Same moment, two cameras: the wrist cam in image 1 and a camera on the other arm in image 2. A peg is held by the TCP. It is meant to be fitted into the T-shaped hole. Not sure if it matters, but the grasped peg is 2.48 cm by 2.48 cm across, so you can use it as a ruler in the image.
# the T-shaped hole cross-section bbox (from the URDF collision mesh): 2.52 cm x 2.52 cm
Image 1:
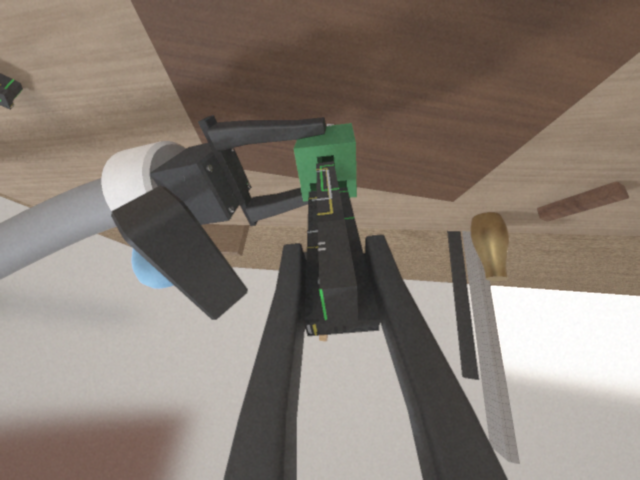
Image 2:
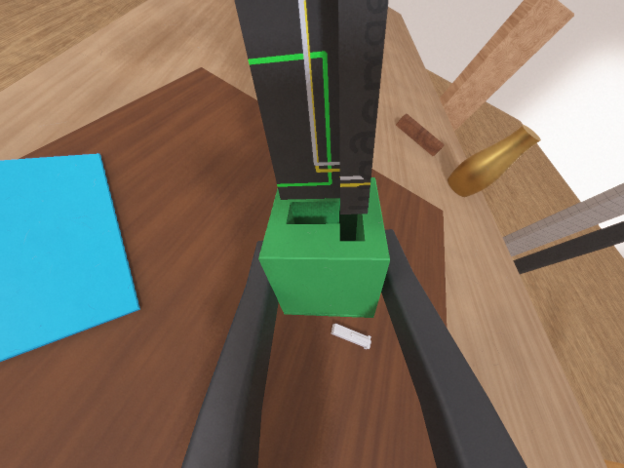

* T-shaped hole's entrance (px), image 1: [327, 174]
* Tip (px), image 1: [327, 181]
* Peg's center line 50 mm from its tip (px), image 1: [332, 230]
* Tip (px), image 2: [322, 188]
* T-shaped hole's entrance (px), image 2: [324, 212]
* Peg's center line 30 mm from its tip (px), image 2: [314, 74]
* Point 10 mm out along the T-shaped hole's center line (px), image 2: [322, 189]
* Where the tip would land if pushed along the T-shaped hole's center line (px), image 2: [324, 212]
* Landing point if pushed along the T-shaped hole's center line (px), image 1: [327, 174]

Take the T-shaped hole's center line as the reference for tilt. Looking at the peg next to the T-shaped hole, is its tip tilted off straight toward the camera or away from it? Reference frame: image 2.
Its tip is tilted off toward the camera.

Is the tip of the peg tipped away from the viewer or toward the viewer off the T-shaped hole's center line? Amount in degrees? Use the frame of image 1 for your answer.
Away, 1 degree
